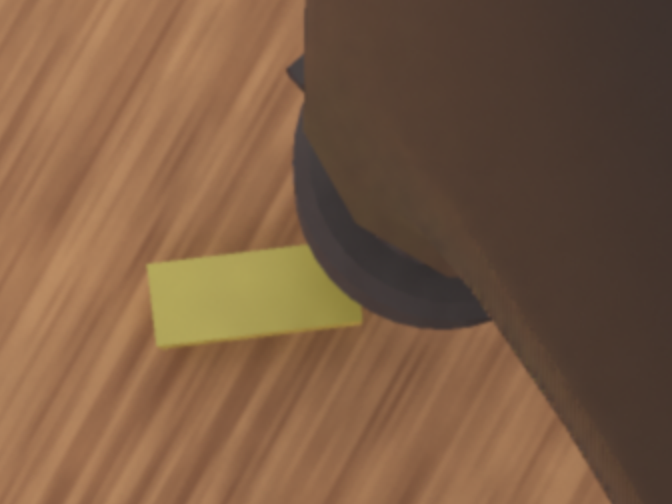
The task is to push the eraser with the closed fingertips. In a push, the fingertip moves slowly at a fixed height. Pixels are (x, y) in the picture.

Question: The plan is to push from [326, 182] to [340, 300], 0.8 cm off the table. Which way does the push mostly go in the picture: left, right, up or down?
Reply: down

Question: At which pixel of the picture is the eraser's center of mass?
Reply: [255, 295]

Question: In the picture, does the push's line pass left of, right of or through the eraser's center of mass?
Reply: Right of it

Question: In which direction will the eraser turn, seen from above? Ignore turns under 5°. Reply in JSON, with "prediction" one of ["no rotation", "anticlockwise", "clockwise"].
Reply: {"prediction": "clockwise"}
